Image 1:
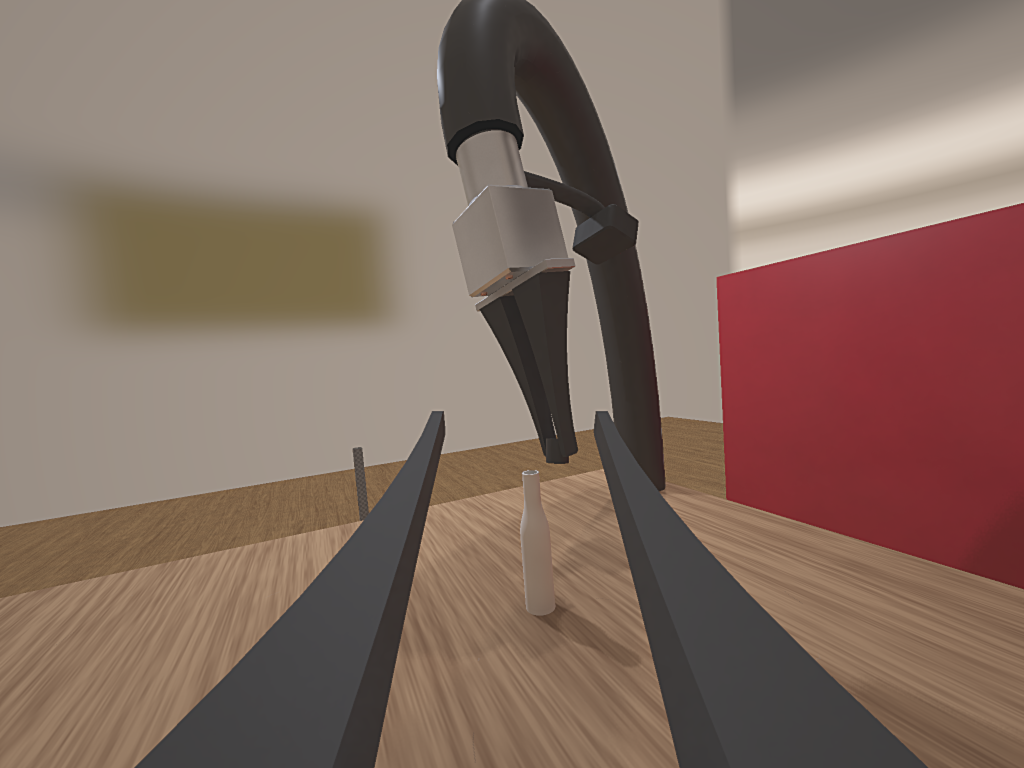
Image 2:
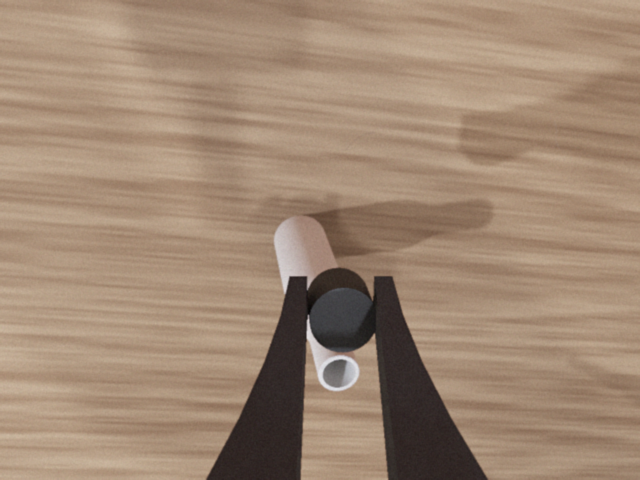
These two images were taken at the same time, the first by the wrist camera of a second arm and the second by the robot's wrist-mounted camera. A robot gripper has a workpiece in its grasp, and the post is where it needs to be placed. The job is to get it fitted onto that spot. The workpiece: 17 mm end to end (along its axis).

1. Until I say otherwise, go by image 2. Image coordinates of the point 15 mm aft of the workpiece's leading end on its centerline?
(342, 317)
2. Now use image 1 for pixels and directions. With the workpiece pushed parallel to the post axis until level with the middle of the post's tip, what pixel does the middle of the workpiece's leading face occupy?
(557, 465)
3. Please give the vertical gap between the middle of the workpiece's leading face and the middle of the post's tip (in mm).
2 mm
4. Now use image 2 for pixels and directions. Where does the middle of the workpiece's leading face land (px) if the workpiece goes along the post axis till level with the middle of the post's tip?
(336, 294)
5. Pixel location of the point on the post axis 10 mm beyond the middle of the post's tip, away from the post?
(345, 395)
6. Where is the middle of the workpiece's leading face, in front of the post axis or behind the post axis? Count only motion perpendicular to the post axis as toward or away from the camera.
In front
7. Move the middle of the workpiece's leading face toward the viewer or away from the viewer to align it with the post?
Away
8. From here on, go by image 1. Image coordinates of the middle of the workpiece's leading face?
(557, 462)
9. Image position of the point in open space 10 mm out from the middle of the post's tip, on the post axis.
(529, 457)
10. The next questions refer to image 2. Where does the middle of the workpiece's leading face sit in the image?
(337, 297)
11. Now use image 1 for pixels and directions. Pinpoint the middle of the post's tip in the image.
(530, 472)
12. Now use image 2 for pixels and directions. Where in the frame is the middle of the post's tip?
(339, 373)
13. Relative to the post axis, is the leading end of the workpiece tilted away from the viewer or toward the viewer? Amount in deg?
Away, 10°
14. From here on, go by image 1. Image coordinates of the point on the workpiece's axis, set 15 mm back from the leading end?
(557, 441)
